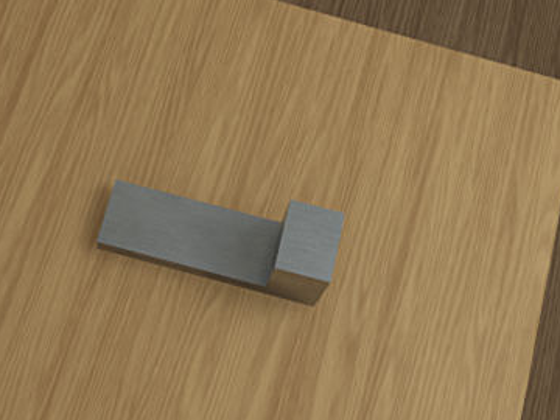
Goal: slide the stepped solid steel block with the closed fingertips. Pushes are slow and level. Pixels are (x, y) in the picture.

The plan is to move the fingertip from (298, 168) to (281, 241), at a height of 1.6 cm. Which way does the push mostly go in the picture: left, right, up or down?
down

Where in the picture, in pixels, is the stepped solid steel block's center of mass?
(248, 245)

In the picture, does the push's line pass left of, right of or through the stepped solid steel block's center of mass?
Right of it

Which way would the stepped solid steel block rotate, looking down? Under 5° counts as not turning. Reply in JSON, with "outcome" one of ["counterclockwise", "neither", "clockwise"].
{"outcome": "clockwise"}
